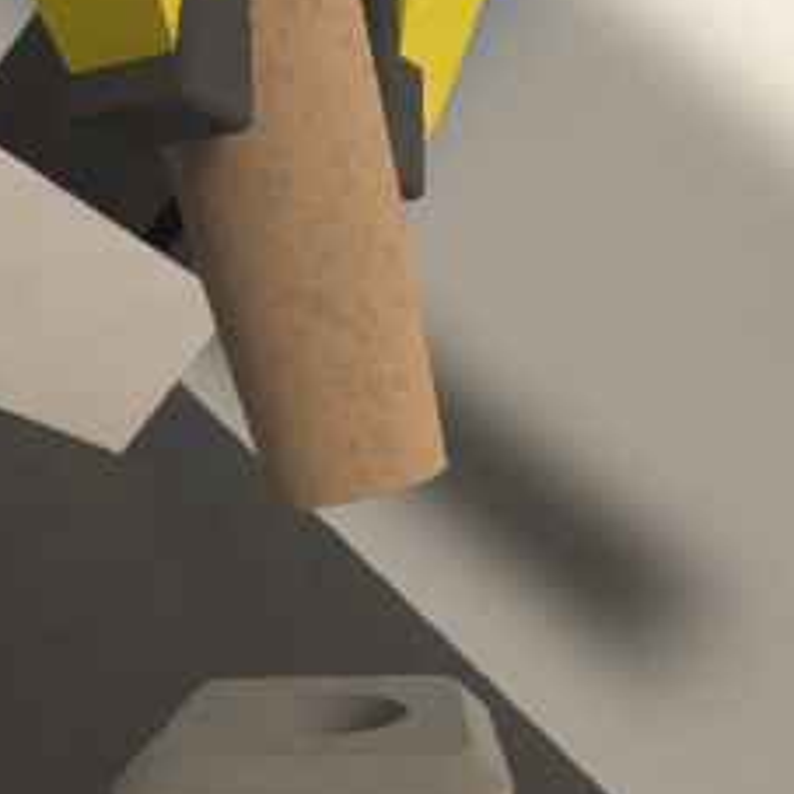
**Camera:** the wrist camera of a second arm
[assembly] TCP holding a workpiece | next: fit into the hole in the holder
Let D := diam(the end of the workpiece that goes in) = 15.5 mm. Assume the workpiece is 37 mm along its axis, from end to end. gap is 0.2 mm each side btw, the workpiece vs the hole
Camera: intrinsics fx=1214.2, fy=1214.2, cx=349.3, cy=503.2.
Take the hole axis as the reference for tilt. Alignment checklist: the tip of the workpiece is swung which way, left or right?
right

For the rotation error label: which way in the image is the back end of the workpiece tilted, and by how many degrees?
Left, 12°

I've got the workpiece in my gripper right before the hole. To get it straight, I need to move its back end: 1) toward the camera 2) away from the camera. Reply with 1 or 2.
2

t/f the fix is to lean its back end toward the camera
false

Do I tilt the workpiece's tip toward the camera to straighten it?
Yes.

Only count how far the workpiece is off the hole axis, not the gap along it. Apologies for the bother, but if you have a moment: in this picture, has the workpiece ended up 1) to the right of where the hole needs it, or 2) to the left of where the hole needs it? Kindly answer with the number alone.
1

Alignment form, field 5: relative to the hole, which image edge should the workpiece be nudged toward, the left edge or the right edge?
Left edge
